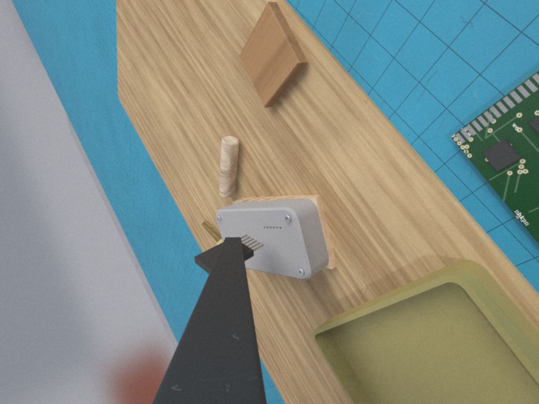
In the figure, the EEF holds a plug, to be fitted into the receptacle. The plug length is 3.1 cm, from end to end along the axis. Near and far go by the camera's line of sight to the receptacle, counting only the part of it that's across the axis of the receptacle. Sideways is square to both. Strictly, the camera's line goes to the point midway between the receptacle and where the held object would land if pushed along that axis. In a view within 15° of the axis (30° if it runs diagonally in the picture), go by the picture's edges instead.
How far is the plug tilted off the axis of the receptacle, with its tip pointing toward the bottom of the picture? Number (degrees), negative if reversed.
-1

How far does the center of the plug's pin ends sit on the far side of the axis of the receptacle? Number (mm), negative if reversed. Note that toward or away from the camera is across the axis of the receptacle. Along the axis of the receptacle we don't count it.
3.7

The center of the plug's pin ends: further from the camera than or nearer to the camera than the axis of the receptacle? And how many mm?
further, 3.7 mm

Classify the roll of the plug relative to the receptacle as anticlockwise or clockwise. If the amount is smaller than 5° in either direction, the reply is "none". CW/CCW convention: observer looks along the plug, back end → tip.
clockwise

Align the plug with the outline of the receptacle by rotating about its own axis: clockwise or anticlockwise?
anticlockwise

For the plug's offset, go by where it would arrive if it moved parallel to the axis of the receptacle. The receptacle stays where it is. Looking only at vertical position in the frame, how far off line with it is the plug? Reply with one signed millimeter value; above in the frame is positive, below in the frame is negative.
-1.5 mm

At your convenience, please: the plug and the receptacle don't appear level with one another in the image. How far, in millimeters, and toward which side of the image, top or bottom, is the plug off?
Toward the bottom, 1.5 mm
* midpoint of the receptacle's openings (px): (272,227)
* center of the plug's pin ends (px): (254,239)
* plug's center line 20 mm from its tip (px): (223,256)
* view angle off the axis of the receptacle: 52°
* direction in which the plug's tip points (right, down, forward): [0.72, -0.34, 0.60]
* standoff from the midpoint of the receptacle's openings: 10.7 mm
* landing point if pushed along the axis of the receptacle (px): (269,232)
